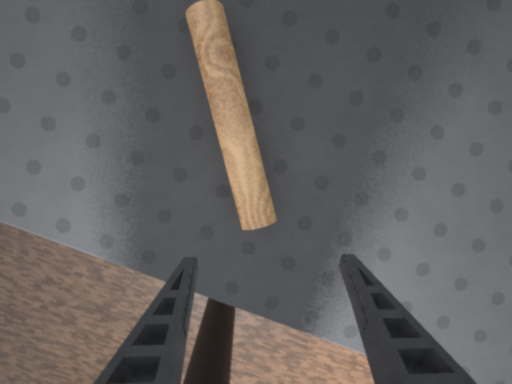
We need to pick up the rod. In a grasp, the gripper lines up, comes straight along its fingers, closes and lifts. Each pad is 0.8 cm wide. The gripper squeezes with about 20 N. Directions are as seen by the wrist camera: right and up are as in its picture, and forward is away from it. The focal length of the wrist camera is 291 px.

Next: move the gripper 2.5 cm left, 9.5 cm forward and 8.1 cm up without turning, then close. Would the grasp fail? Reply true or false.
true

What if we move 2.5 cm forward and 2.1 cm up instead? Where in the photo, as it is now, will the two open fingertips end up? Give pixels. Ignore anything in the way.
(206, 213) and (326, 211)

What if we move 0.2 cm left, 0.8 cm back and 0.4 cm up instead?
(189, 257) and (340, 254)

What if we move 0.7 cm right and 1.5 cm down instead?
(213, 295) and (355, 291)

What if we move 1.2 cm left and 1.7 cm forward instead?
(181, 254) and (307, 252)
